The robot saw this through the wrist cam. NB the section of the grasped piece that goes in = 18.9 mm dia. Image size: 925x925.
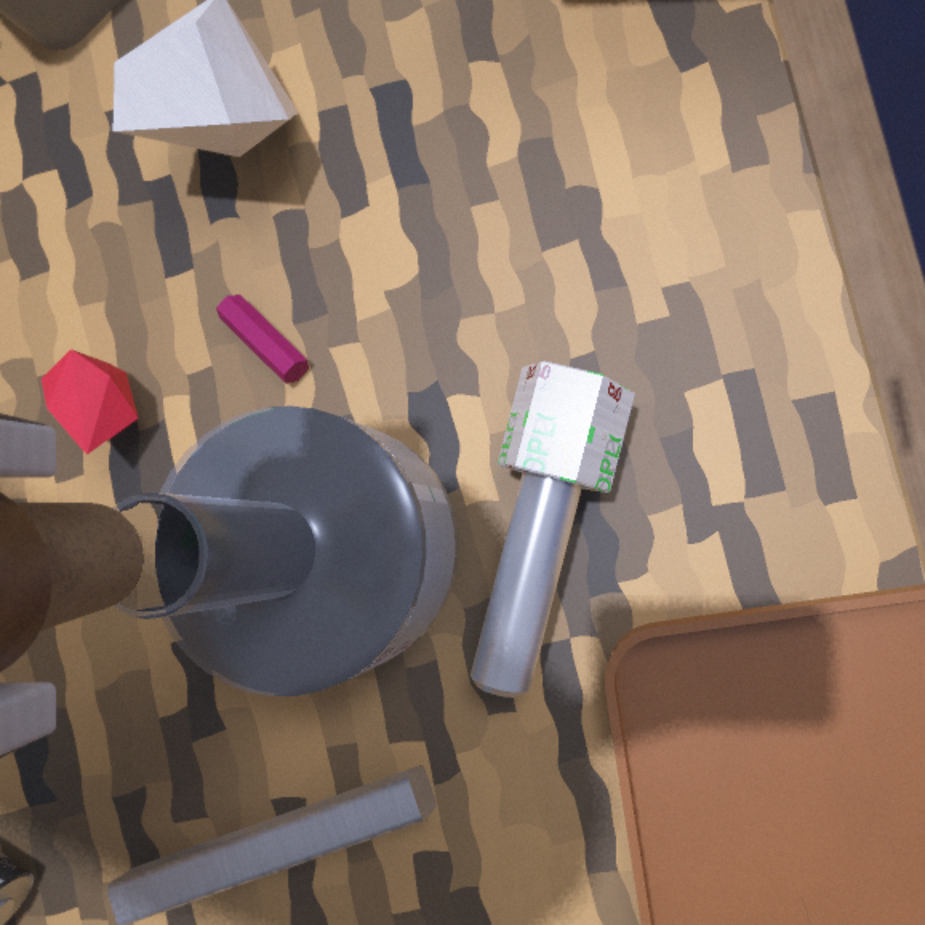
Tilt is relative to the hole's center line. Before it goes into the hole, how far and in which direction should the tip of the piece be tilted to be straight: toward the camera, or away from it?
7° toward the camera

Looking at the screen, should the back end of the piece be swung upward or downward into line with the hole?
upward

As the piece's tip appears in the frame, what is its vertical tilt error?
Tip tilted up

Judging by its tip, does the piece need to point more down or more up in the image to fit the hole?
down

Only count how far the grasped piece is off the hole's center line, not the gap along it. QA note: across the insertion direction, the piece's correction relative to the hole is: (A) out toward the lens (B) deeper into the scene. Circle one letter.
A
